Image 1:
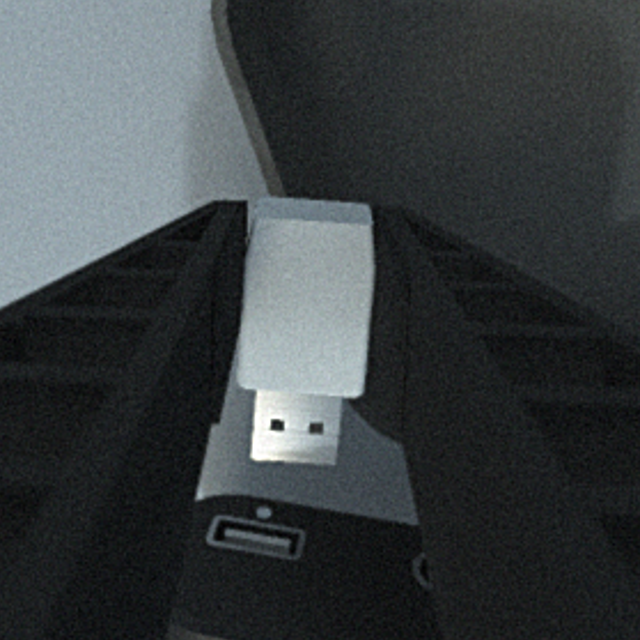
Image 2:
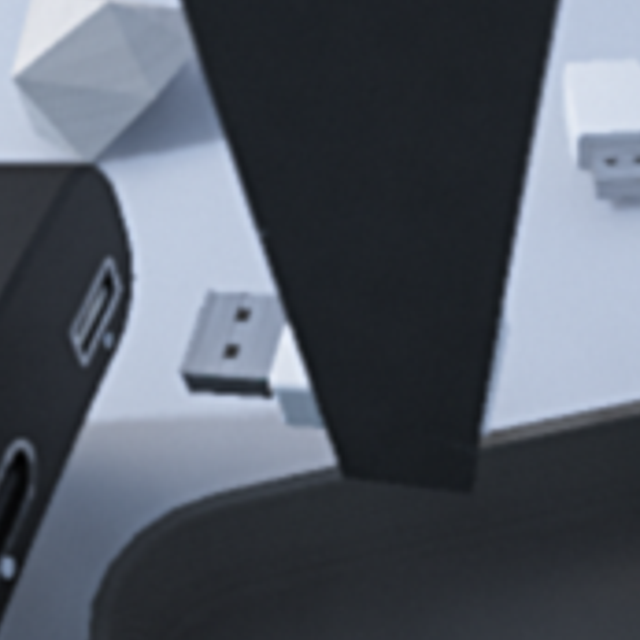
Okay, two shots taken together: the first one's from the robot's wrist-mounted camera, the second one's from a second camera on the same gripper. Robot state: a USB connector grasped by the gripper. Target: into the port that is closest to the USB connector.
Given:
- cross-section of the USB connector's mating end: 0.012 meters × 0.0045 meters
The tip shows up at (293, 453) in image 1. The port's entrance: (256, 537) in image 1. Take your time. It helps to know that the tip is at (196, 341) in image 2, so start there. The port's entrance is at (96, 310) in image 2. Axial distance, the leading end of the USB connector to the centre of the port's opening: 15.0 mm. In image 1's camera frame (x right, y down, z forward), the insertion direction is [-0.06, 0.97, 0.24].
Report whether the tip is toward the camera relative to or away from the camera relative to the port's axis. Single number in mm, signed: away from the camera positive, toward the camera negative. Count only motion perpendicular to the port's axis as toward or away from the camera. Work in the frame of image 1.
-1
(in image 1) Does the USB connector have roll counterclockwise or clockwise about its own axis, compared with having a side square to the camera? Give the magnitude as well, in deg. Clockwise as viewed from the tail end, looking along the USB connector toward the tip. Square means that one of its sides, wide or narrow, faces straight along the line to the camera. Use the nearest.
counterclockwise, 2.0°
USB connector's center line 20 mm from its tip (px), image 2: (358, 352)
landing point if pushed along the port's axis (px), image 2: (82, 335)
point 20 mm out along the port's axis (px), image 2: (247, 318)
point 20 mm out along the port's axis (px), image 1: (263, 414)
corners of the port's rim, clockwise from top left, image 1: (219, 518), (300, 533), (294, 556), (210, 540)
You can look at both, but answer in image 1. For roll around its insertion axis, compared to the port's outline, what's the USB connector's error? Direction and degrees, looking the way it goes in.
Counterclockwise 9.3°
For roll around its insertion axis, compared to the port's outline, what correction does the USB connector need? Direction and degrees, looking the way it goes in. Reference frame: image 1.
Clockwise 9.3°
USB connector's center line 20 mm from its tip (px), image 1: (304, 322)
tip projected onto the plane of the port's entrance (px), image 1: (287, 545)
